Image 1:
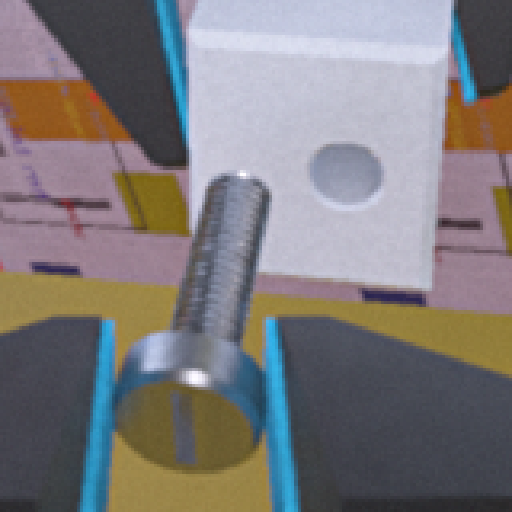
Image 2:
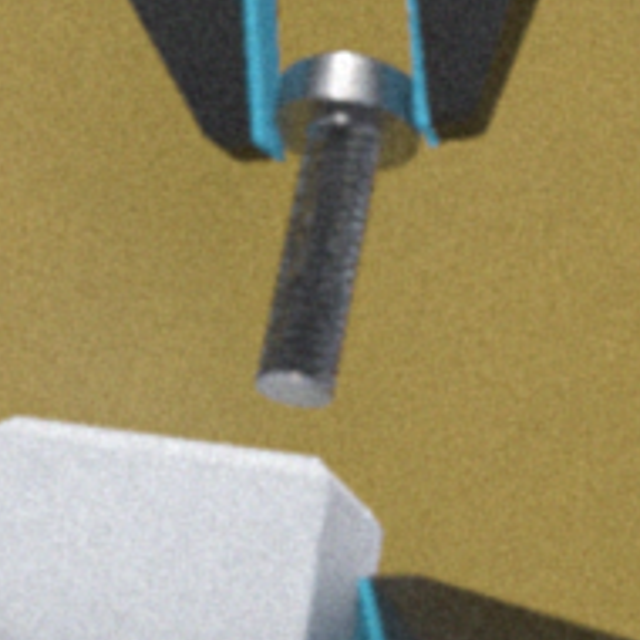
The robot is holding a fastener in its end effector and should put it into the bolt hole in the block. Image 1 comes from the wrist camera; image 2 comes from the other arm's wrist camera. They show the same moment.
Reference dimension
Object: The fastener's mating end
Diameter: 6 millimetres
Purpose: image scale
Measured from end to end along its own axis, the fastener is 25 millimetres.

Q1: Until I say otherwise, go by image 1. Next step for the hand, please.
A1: Swing the fastener's rear end 8° toward the camera, pivoting on its tip. Move the fastener 9 mm right. Then guide it straight in.
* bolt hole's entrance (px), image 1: (345, 177)
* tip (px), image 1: (238, 195)
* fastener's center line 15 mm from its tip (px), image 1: (208, 324)
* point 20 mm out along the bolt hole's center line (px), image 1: (321, 317)
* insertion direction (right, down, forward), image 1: [0.17, -0.46, 0.87]
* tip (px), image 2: (293, 393)
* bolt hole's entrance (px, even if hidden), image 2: (165, 462)
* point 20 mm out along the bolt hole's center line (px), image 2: (212, 201)
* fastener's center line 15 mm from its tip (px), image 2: (330, 206)
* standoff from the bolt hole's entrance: 6 mm
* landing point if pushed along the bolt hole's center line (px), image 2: (279, 477)
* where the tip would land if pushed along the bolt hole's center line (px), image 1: (249, 158)
